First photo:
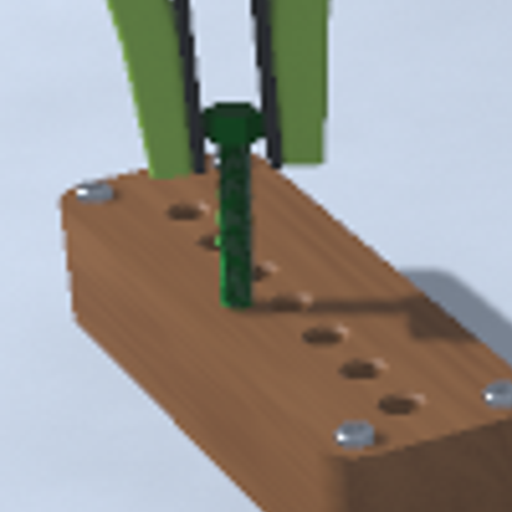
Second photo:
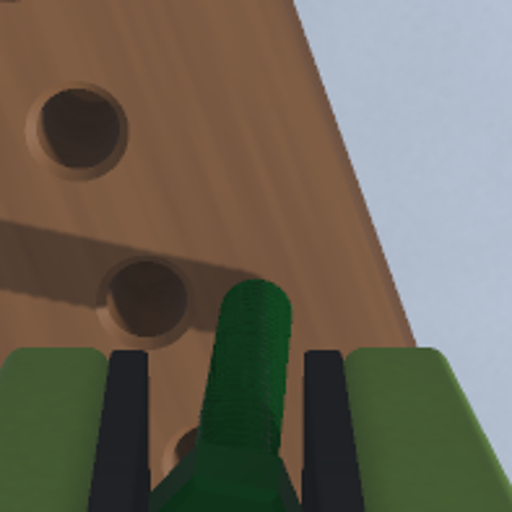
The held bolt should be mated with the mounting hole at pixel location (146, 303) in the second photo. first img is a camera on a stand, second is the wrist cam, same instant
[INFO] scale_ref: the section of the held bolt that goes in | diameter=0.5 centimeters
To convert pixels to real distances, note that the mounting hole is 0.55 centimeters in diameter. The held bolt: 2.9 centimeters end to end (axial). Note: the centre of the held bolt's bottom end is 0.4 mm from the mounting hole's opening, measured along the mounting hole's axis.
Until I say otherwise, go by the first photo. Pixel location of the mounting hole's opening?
(290, 302)

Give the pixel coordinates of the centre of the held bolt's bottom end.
(237, 304)

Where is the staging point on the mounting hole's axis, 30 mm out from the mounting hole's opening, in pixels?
(270, 109)

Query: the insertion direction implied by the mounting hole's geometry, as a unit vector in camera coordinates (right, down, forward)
[0.00, 0.87, 0.49]

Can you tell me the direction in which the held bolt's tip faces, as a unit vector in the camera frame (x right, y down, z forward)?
[-0.06, 0.91, 0.41]

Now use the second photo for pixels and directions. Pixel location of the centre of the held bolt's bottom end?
(256, 310)

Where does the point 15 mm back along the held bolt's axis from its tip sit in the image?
(241, 419)

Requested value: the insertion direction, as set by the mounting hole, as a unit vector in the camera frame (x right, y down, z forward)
[0.00, -0.30, 0.95]

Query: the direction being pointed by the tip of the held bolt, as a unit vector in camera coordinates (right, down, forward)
[0.08, -0.37, 0.92]

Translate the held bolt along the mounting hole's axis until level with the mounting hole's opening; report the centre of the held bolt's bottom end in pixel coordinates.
(256, 308)

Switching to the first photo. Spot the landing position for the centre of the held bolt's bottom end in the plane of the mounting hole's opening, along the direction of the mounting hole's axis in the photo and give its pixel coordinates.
(237, 306)

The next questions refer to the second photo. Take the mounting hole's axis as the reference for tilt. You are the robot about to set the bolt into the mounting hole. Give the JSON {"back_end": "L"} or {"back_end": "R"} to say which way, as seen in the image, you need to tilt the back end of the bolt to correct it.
{"back_end": "R"}

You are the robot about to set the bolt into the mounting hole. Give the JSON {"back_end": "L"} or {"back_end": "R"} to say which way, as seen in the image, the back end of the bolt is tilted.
{"back_end": "L"}

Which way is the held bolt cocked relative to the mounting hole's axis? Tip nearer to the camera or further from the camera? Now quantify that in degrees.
4° nearer

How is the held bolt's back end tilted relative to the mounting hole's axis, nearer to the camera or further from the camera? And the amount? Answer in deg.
4° further

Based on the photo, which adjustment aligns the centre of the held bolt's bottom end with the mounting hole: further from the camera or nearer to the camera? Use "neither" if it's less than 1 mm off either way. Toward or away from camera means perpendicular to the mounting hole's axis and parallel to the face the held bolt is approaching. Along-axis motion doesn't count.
neither

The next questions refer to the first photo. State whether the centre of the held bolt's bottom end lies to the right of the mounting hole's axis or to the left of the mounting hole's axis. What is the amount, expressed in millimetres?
7.4 mm left

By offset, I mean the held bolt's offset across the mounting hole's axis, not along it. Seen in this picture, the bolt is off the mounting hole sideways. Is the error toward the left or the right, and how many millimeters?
Toward the left, 7.4 mm
